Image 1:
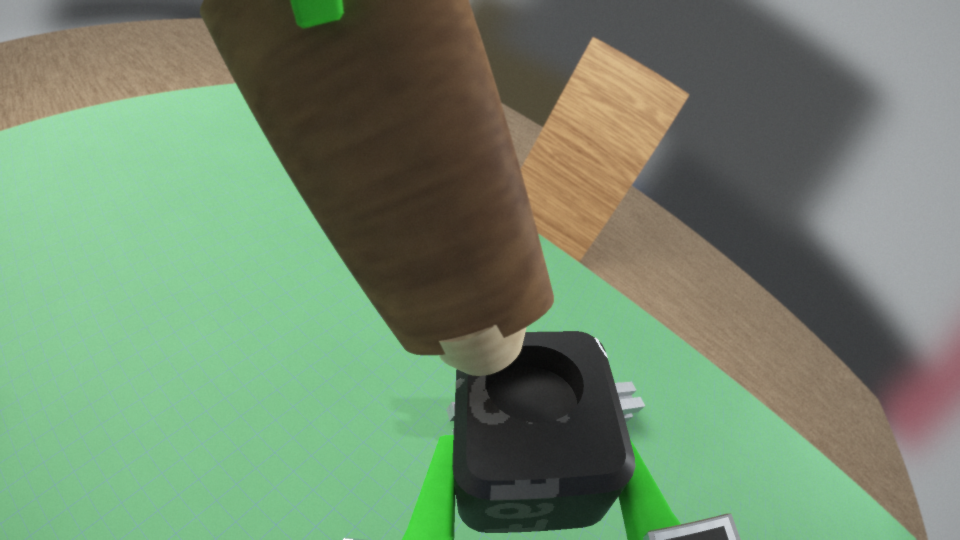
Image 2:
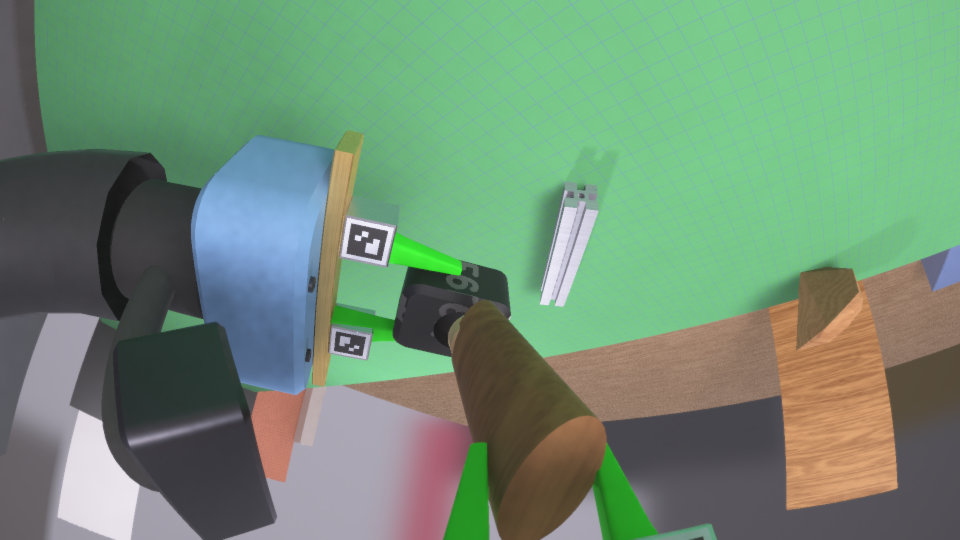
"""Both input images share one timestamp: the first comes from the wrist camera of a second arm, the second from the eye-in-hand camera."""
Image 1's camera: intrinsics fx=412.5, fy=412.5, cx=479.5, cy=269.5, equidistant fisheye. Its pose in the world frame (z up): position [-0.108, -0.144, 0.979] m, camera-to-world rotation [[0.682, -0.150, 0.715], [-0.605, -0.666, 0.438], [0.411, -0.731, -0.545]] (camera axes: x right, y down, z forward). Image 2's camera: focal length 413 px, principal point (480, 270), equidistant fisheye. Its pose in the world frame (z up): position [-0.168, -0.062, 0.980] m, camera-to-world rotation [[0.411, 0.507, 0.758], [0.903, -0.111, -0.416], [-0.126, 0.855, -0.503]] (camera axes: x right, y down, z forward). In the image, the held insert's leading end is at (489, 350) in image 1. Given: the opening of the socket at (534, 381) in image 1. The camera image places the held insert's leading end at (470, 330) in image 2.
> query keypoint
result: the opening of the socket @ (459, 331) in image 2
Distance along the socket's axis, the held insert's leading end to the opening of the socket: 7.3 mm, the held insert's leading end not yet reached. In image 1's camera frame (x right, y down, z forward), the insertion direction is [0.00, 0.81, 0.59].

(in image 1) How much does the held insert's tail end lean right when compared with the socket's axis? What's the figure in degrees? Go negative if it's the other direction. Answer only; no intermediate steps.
-22

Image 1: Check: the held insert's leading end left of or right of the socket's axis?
left

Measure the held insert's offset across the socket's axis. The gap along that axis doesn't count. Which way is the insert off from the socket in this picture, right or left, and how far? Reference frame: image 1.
Left, 9 mm

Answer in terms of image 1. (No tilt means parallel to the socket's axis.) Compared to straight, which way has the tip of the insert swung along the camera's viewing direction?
Toward the camera

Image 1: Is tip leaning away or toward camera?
toward
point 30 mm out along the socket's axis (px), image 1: (553, 248)
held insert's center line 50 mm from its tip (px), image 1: (360, 75)
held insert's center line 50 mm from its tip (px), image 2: (517, 425)
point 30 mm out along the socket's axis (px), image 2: (457, 400)
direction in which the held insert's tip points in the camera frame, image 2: [-0.23, -0.31, 0.92]
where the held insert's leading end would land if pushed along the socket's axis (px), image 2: (470, 315)
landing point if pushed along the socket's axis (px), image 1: (489, 376)
